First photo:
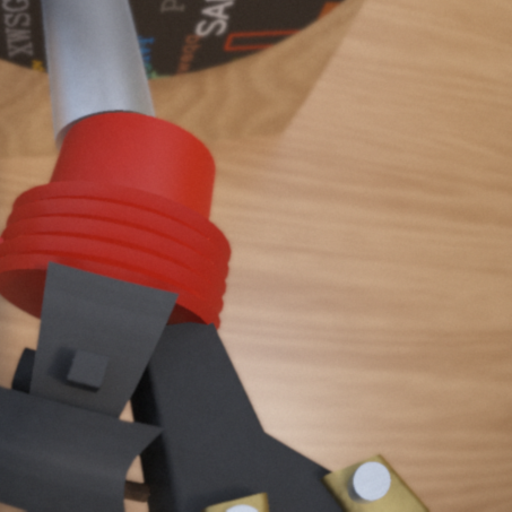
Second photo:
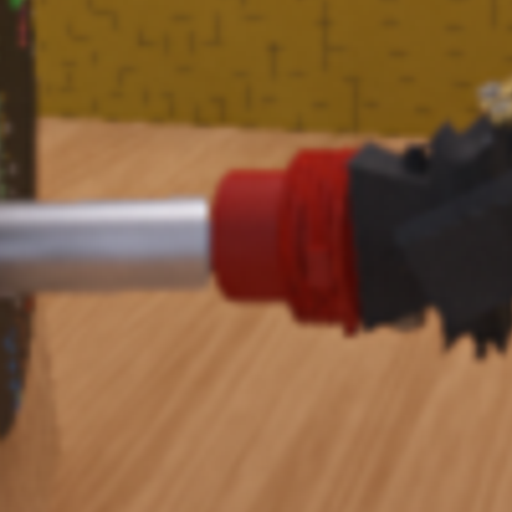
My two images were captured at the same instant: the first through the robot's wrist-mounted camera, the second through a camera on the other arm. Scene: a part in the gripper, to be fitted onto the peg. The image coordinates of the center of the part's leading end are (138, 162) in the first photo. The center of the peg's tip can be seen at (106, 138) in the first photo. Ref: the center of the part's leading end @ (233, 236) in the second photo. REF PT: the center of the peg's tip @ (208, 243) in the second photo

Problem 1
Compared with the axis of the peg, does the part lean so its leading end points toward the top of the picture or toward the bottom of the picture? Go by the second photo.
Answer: Up

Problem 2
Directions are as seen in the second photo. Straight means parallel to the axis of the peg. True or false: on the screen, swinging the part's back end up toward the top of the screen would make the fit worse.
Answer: False

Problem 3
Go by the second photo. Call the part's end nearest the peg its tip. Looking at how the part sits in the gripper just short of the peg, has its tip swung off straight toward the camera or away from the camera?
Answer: Its tip has swung 21° away from the camera.

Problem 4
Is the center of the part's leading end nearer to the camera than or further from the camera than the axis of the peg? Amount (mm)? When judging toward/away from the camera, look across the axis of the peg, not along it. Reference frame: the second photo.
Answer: Further, 5 mm

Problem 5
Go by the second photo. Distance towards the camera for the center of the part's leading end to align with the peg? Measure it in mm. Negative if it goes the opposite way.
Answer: 5
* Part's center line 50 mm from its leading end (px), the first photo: (49, 470)
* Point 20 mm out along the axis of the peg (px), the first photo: (122, 251)
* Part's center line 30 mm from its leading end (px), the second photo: (381, 237)
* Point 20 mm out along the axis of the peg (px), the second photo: (312, 240)
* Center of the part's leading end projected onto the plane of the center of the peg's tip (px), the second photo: (208, 237)
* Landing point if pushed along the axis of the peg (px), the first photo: (133, 137)
